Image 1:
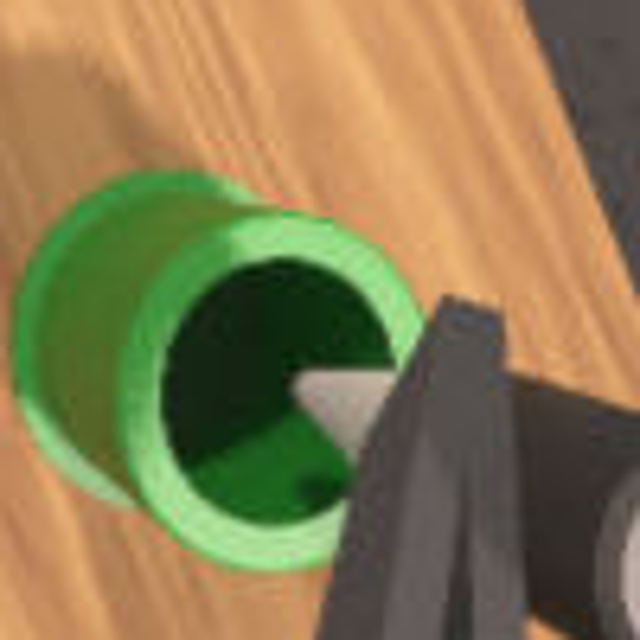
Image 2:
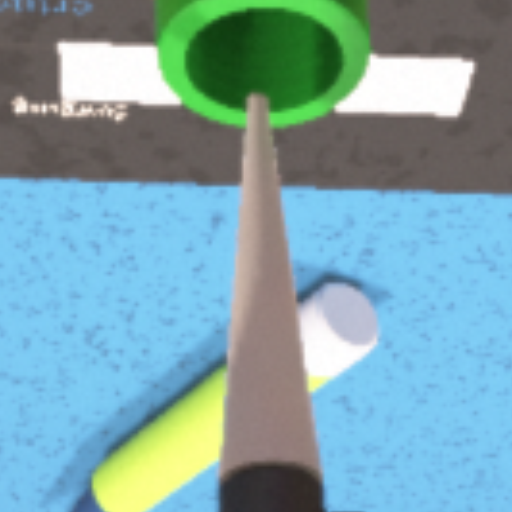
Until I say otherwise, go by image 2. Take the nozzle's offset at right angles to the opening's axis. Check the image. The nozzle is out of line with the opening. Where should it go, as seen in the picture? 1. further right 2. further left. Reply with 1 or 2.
1
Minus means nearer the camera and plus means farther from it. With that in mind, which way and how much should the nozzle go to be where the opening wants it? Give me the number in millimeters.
-0.9 mm
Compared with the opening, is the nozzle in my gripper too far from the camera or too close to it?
It's too far from the camera.
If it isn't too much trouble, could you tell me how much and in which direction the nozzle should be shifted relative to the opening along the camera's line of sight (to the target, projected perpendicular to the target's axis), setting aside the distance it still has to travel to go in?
0.9 mm toward the camera
